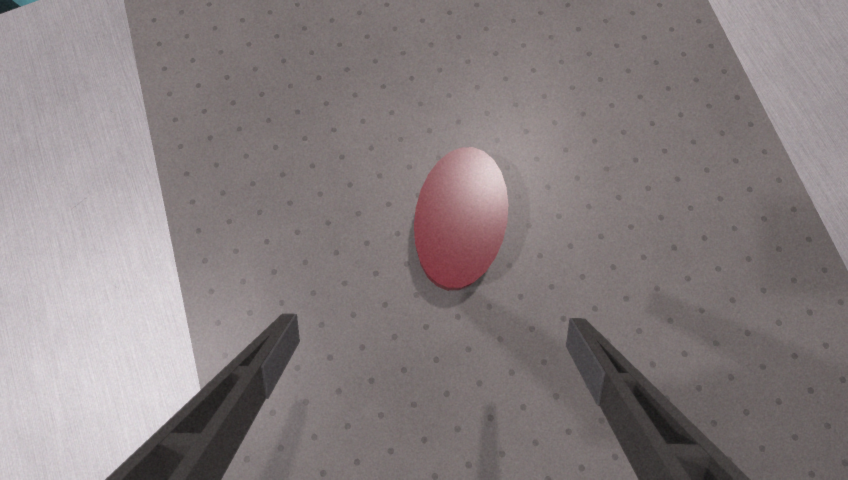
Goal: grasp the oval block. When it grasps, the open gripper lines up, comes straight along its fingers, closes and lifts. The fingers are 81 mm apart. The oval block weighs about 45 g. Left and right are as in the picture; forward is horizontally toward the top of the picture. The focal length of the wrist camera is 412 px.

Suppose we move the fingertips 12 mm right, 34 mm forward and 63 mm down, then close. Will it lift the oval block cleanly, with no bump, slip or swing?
No

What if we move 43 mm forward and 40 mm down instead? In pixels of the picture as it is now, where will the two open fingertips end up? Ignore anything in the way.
[335, 221] and [529, 223]

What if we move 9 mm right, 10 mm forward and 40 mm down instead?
[354, 300] and [556, 303]
